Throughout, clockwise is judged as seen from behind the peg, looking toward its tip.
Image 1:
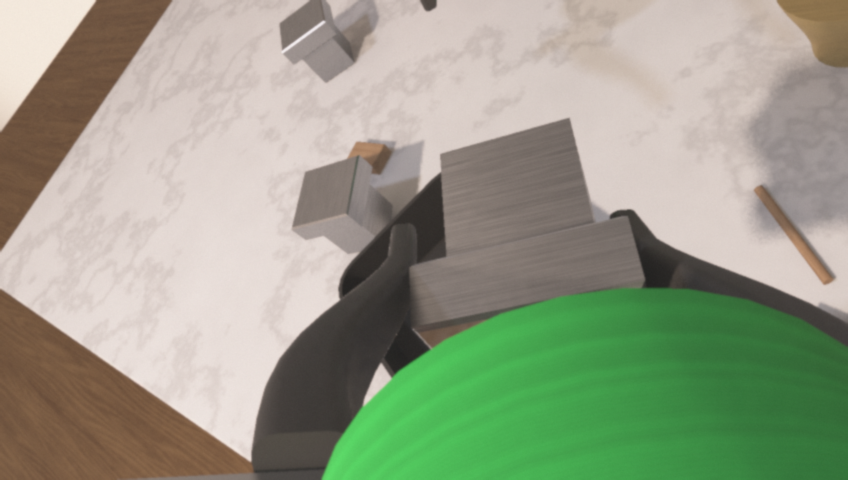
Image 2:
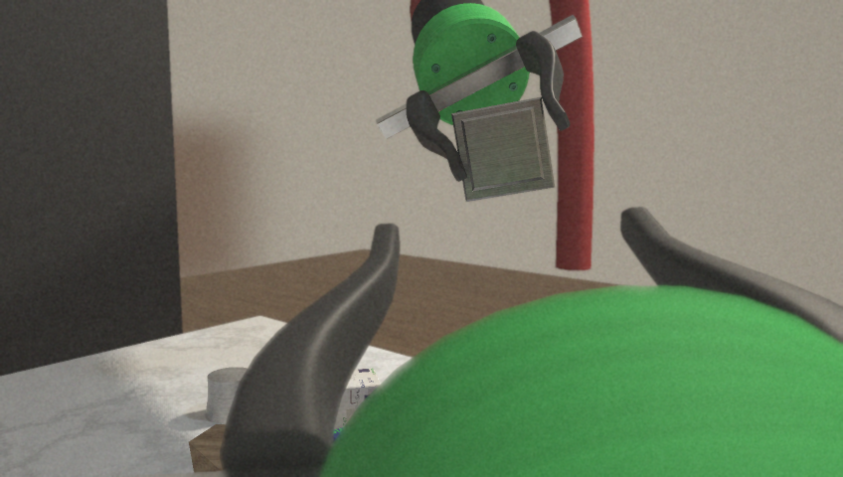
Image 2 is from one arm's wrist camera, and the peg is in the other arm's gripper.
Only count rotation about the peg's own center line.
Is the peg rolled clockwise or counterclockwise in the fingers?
counterclockwise

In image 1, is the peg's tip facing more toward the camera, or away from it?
away
